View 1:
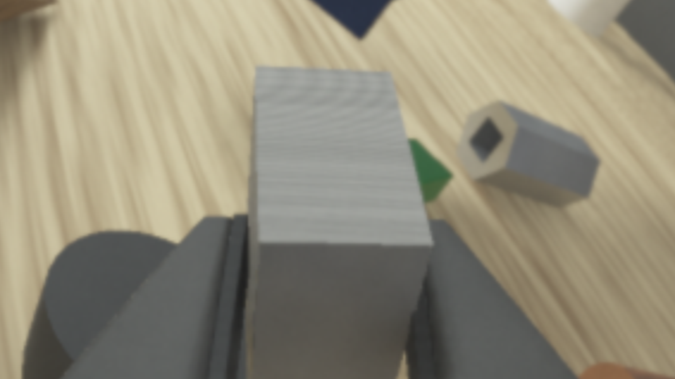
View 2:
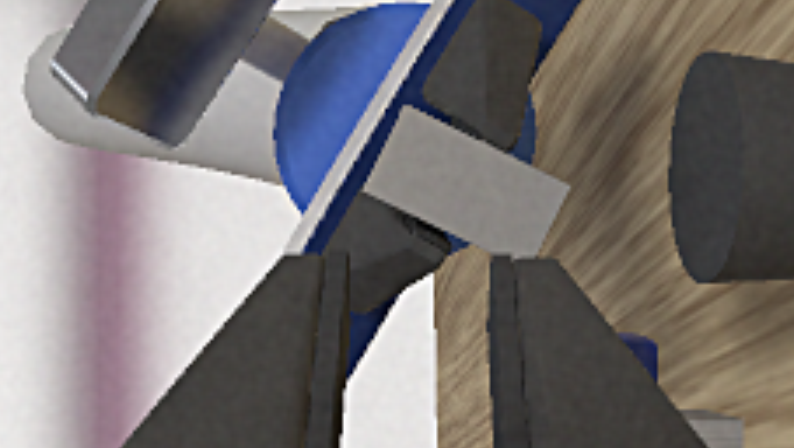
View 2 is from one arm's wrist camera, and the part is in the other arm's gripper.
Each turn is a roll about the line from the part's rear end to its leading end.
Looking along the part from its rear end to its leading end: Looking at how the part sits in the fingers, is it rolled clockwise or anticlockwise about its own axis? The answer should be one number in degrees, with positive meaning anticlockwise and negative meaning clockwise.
-5.1
